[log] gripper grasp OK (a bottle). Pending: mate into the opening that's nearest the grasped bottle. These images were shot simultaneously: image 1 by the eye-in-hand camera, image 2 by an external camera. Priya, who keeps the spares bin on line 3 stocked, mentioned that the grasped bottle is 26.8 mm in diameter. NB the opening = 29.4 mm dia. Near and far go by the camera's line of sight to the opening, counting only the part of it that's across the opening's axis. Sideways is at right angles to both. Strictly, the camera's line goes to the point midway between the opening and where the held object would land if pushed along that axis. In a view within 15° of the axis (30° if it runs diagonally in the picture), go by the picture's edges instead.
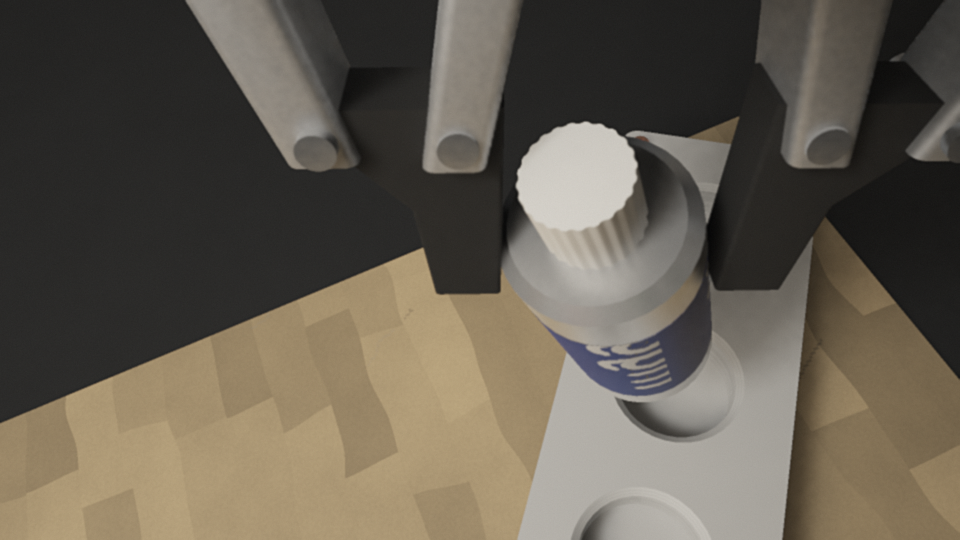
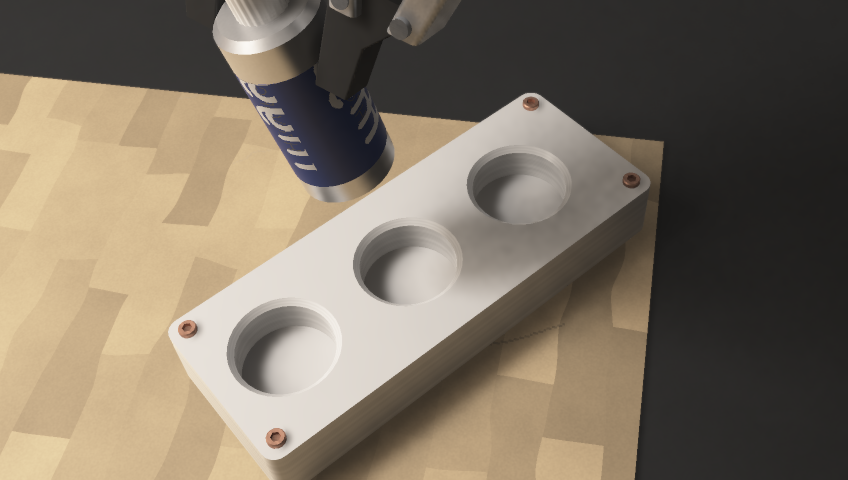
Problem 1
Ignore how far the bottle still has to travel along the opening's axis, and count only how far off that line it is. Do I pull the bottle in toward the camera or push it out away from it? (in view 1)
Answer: Push it out away from the camera, 8.8 mm.
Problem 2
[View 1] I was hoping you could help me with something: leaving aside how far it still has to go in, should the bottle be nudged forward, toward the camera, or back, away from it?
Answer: back
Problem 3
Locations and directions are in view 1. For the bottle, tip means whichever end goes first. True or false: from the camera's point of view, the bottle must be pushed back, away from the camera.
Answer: True
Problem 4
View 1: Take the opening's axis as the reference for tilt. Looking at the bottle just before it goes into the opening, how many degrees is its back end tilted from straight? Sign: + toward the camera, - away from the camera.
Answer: +11°
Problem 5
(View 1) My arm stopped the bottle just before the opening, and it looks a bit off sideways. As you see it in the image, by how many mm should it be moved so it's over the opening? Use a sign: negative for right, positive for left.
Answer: -9.5 mm
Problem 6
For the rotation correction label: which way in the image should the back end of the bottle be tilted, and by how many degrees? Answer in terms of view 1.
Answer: Right, 8°
